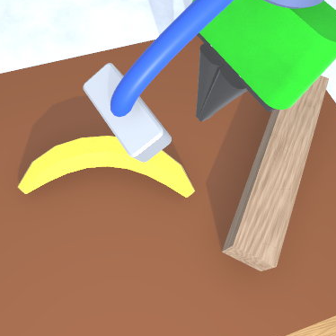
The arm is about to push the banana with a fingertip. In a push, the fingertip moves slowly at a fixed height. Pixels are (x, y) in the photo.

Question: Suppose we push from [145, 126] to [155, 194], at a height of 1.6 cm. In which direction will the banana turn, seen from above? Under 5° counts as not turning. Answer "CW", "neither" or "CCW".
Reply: CW
